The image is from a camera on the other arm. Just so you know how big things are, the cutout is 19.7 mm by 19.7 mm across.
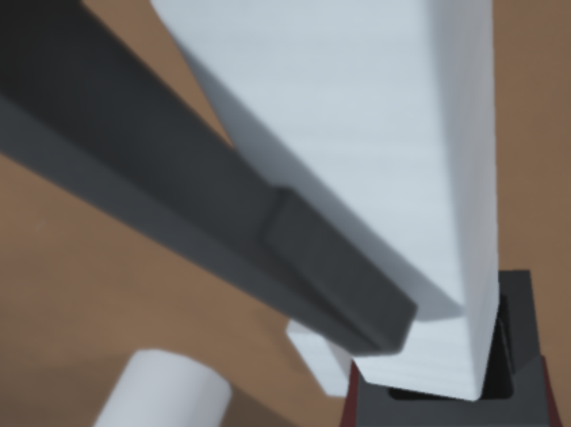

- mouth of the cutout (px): x=449, y=342
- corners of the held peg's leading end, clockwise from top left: x=392, y=283, x=499, y=296, x=479, y=401, x=362, y=381
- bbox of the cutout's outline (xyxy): [387, 291, 515, 399]
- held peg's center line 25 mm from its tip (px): x=408, y=244
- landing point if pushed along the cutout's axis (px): x=432, y=342
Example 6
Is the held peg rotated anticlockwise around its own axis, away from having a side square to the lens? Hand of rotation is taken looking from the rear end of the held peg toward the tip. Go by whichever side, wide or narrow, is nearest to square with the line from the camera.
no
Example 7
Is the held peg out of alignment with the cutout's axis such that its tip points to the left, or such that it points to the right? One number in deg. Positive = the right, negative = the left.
5.8
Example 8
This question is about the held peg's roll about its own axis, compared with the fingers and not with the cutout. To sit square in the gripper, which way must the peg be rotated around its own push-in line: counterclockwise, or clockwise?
It must be rotated clockwise, by 4.6 degrees.
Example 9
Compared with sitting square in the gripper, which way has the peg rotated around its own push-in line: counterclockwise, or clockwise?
It has rotated counterclockwise, by 4.6 degrees.
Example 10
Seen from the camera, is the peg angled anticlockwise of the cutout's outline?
No
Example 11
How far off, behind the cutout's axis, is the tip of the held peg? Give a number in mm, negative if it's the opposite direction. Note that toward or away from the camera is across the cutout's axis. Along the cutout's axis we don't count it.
0
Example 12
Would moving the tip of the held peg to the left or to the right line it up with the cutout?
right
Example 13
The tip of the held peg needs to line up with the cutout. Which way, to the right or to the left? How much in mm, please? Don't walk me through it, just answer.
right, 3 mm
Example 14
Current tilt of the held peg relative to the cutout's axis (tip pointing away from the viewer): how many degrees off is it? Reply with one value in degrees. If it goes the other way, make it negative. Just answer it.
1.8
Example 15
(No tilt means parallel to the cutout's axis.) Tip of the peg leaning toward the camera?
No
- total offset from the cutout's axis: 3 mm
